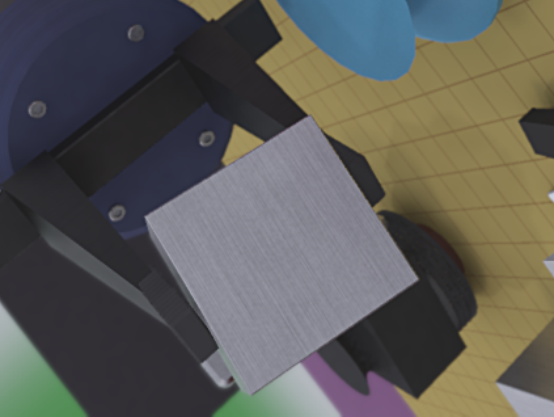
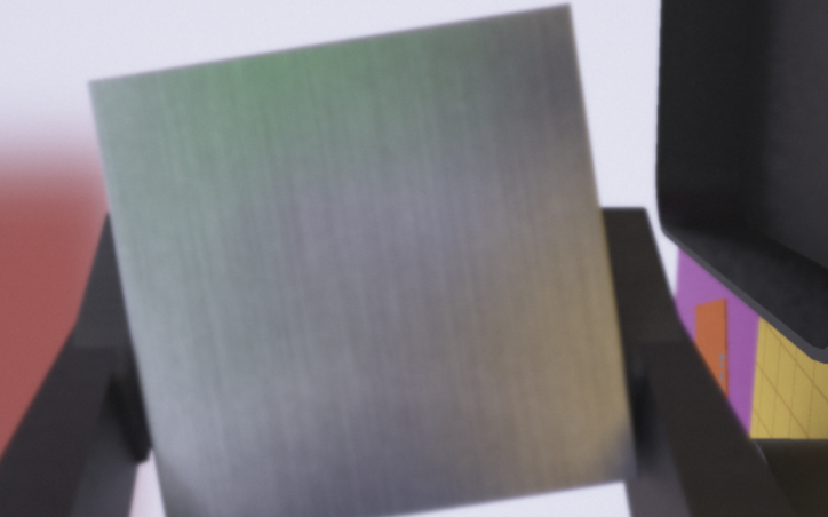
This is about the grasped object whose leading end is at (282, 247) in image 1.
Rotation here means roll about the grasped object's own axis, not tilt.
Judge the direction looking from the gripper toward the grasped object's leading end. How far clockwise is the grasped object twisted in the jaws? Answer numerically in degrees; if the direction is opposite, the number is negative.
-9
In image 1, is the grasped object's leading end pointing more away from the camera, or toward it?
toward
